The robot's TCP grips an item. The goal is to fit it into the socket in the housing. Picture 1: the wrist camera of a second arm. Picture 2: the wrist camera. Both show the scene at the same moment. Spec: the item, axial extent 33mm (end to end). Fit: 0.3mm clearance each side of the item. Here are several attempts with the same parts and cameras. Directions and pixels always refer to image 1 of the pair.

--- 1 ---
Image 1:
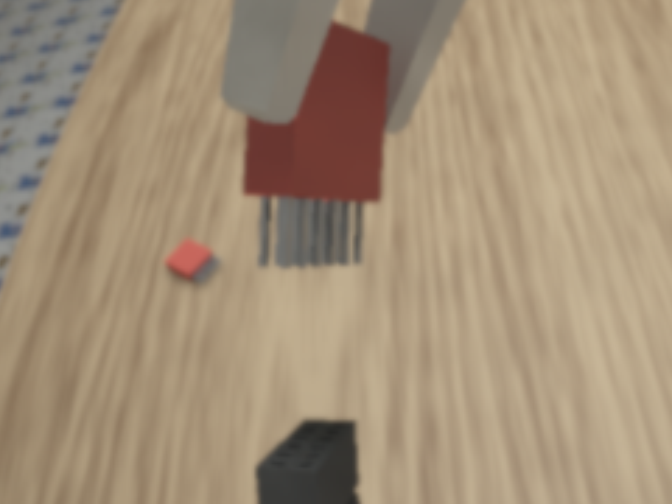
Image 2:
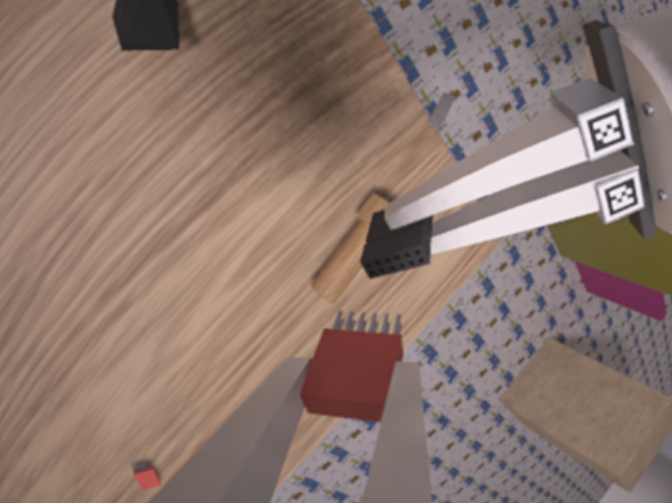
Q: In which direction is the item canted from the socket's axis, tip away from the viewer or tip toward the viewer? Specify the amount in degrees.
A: 2° toward
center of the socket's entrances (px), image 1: (309, 442)
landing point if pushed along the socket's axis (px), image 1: (319, 430)
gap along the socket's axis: 23.3 mm

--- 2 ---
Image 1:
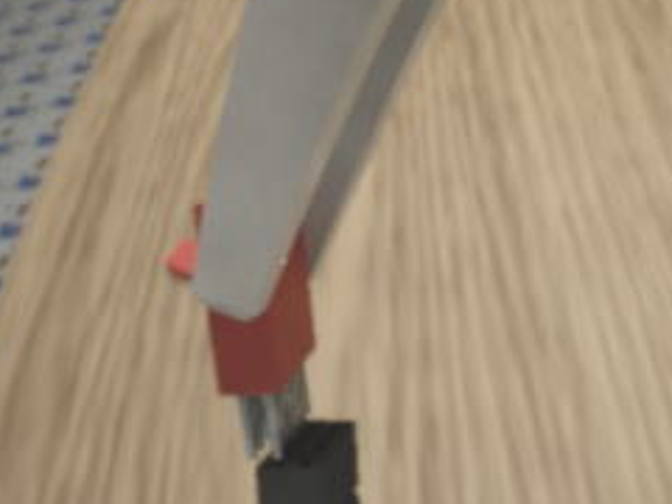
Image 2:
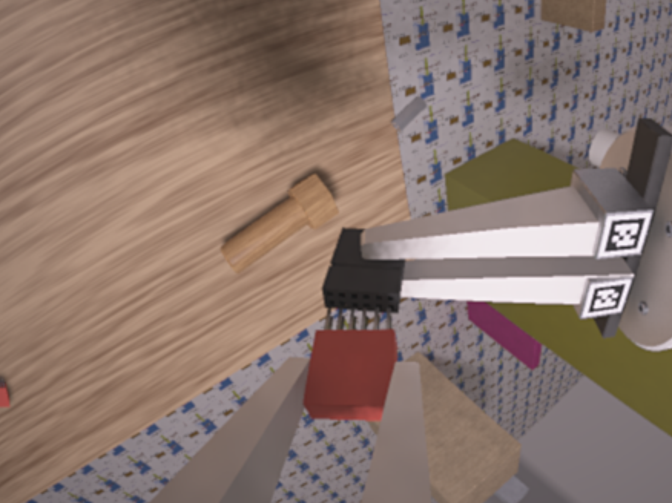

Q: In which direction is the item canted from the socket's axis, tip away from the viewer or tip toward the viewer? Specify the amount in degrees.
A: 2° away
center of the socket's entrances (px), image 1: (309, 442)
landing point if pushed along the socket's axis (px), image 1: (282, 440)
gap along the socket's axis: 0.8 mm

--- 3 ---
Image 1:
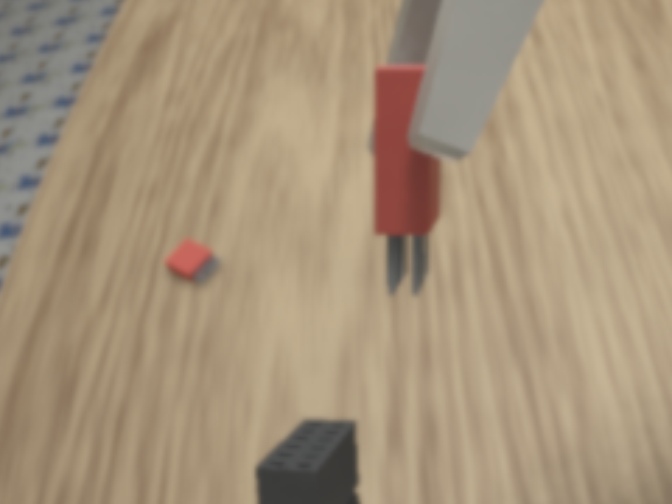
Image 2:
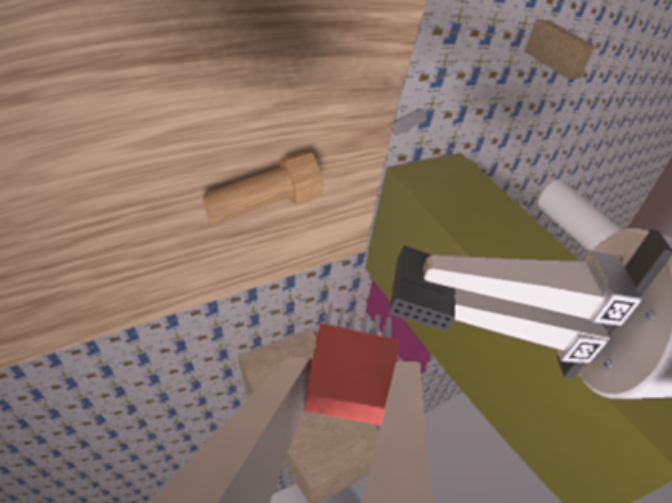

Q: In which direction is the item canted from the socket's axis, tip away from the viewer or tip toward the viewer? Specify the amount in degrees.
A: 4° away
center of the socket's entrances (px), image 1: (309, 442)
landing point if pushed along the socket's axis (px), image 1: (411, 400)
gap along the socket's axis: 18.9 mm

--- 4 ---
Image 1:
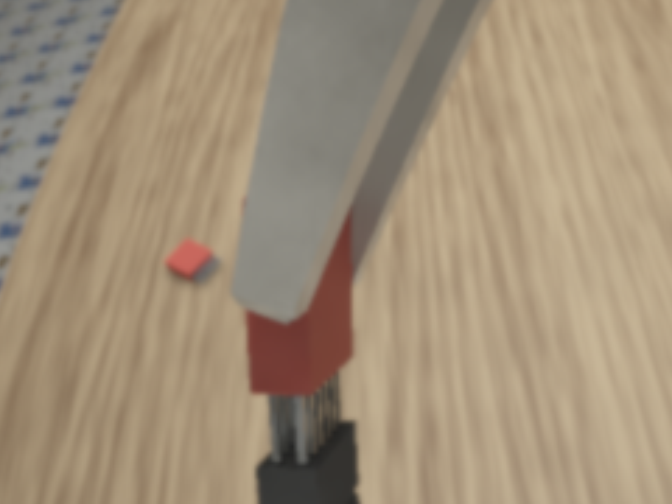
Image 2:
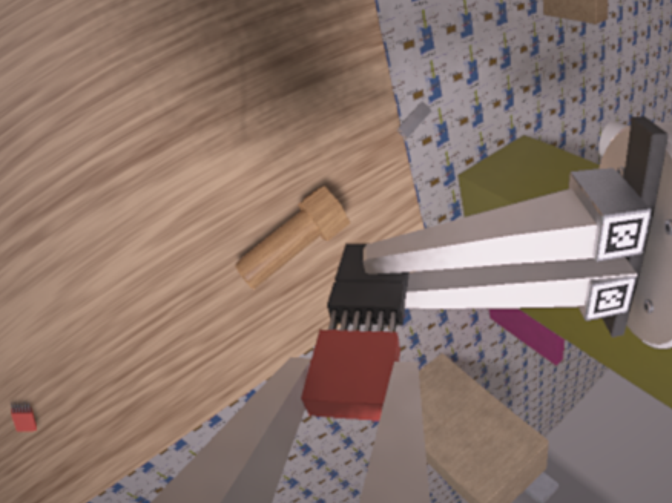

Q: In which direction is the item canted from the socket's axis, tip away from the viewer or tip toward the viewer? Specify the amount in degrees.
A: 0°
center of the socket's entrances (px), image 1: (309, 442)
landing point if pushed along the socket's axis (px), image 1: (309, 442)
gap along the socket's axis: 0.3 mm
